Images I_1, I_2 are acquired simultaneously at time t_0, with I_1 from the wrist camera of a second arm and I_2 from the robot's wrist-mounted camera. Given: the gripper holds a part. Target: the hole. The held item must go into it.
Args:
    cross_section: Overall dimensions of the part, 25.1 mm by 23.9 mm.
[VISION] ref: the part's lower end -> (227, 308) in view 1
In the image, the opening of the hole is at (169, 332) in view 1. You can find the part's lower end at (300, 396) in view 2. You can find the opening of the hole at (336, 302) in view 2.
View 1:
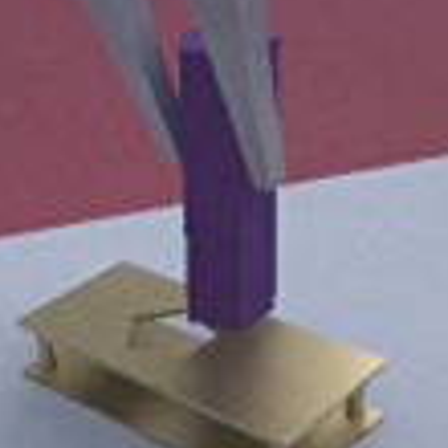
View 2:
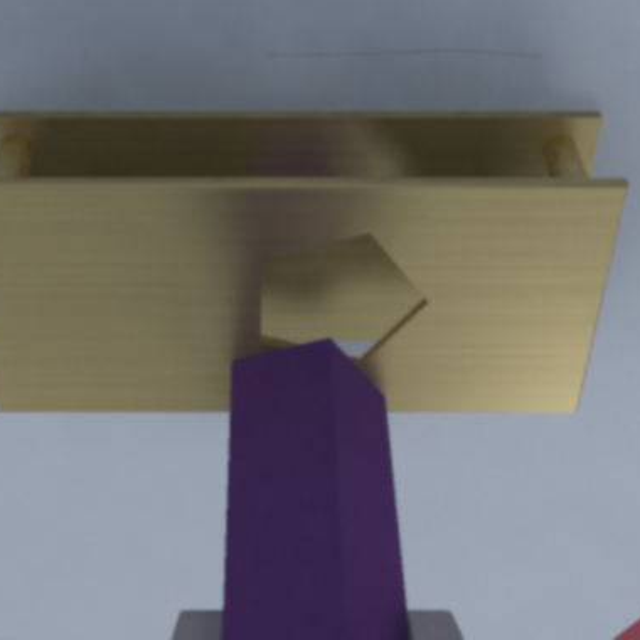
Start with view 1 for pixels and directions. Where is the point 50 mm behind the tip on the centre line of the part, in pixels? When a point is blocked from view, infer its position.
(225, 138)
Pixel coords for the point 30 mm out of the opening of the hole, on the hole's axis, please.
(164, 232)
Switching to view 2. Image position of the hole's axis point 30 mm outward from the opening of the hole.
(347, 458)
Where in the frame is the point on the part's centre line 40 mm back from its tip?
(306, 618)
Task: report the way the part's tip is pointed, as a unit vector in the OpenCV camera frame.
[0.01, -0.62, 0.79]
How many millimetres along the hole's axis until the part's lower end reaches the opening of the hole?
0.2 mm
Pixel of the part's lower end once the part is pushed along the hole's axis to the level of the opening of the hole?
(300, 395)
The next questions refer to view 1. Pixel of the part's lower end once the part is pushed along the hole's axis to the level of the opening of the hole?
(227, 308)
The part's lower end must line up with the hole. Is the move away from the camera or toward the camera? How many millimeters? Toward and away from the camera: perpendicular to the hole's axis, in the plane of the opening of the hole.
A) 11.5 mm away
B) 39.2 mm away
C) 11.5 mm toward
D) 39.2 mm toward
C
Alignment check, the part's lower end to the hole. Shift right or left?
Left
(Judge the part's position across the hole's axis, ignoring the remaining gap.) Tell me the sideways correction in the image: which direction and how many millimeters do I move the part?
Left, 16.1 mm
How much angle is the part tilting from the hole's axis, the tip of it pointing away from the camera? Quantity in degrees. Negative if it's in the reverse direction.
0
